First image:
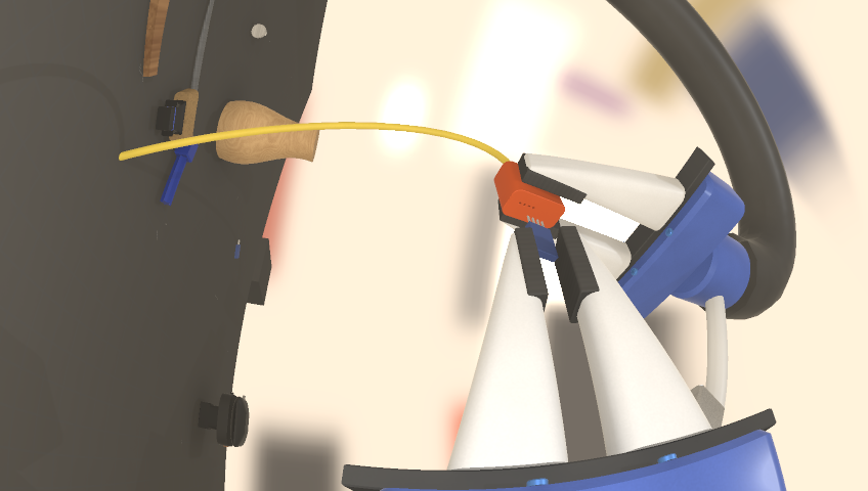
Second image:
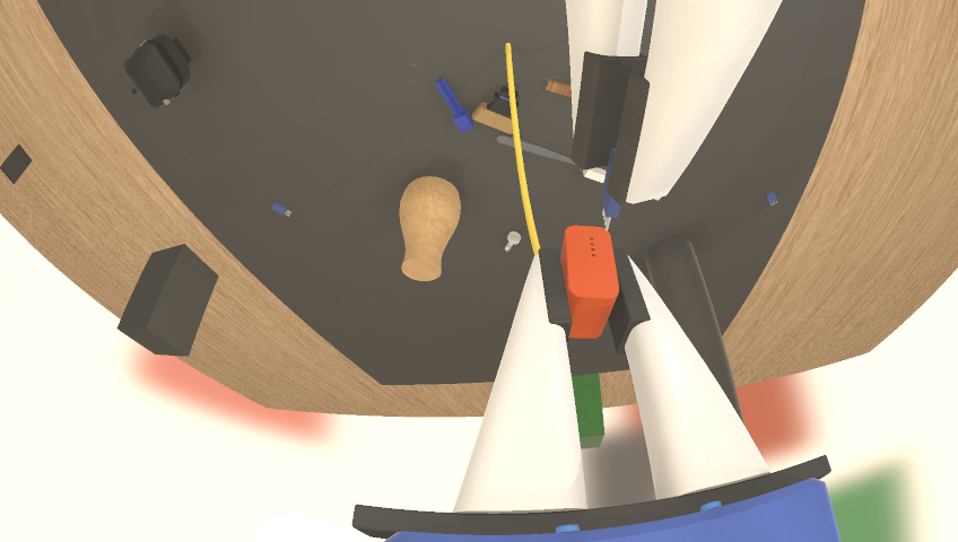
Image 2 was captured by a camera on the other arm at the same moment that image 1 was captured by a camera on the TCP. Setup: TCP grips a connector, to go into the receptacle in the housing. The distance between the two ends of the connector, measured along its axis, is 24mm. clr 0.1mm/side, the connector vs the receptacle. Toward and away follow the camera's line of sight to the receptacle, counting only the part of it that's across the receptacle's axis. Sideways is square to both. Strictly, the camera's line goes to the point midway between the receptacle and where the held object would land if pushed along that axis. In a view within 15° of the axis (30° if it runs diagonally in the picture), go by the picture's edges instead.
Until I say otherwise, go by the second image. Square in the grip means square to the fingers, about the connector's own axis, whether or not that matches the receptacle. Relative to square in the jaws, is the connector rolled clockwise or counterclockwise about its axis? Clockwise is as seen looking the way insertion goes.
Clockwise
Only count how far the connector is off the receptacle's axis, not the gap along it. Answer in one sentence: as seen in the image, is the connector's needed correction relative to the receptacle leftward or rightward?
Its needed correction is leftward.
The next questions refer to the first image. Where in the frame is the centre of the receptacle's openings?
(526, 205)
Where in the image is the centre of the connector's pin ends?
(534, 219)
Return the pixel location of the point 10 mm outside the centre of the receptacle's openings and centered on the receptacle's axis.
(531, 219)
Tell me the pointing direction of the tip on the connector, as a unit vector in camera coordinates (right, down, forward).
[0.03, -0.67, 0.75]
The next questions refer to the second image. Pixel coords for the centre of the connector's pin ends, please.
(604, 222)
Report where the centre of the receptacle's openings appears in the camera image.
(592, 246)
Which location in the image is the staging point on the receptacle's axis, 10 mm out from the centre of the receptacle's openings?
(598, 225)
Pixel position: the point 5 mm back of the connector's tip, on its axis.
(608, 209)
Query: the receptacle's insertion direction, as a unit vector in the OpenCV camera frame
[0.04, 0.64, 0.76]
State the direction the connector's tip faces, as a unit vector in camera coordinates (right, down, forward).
[0.01, 0.70, 0.71]
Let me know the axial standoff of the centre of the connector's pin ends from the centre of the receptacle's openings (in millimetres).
11.6
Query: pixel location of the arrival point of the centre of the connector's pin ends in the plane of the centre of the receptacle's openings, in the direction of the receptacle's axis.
(598, 247)
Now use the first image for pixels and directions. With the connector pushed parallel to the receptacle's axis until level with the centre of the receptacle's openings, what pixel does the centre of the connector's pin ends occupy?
(529, 202)
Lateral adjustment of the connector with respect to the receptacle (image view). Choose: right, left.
Left
